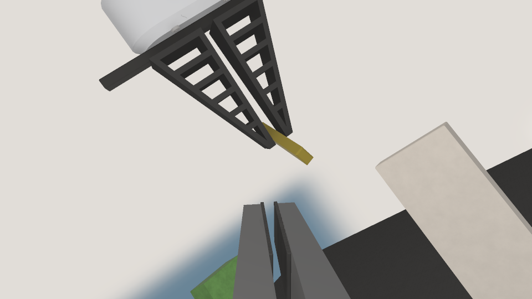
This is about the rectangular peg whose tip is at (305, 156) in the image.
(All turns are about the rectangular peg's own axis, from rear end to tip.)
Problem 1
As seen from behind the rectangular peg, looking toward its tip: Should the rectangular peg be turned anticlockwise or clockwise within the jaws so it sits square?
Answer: Anticlockwise
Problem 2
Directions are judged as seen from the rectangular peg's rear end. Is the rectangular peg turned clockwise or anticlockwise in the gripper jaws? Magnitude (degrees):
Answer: 18° clockwise
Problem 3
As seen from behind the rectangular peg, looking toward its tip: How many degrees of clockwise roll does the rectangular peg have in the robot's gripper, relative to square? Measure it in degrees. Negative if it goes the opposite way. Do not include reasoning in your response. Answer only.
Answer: 18
